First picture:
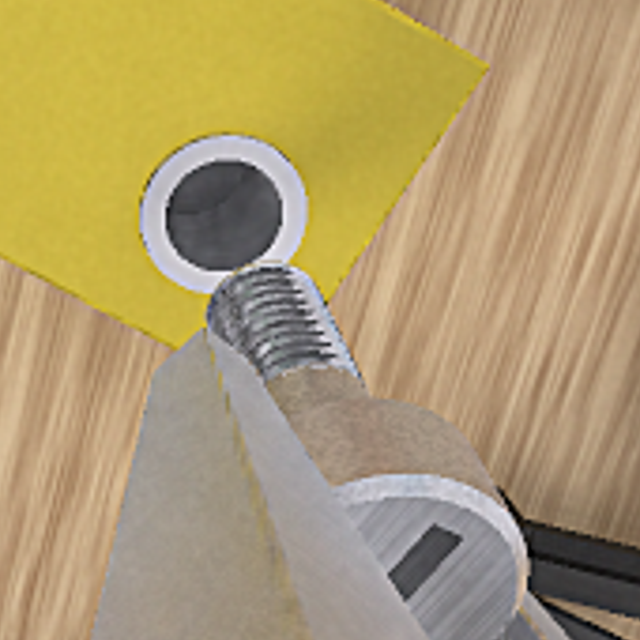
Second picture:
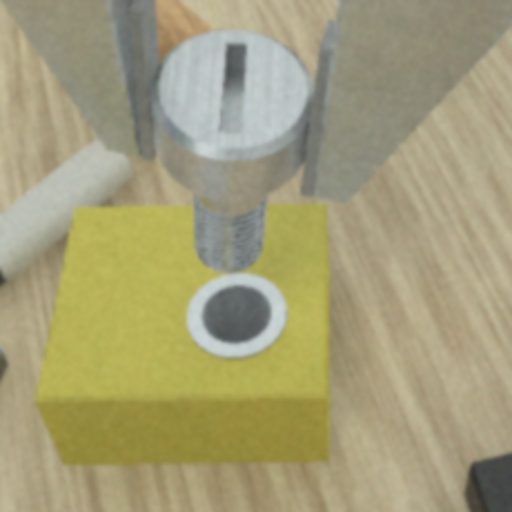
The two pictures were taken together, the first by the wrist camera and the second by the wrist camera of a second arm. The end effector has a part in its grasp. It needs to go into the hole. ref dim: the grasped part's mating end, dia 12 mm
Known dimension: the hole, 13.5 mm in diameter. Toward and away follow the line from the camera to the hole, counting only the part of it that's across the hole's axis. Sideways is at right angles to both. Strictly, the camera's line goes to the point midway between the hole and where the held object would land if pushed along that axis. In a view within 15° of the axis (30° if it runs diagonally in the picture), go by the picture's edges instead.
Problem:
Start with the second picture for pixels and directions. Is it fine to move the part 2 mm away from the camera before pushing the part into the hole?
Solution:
Not yet. Tilt the part's rear end 5 deg left and 10 deg away from the camera, pivoting on its tip. Then make that move, and slide it straight in.
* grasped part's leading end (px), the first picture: (262, 309)
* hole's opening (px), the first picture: (223, 216)
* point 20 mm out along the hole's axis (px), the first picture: (258, 271)
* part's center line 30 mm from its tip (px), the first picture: (337, 486)
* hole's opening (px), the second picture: (236, 313)
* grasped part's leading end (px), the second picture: (228, 244)
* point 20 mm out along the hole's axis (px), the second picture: (226, 250)
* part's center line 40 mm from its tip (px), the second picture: (233, 107)
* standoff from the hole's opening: 25 mm
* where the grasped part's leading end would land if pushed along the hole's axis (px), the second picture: (241, 324)
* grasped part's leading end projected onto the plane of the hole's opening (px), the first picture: (219, 237)
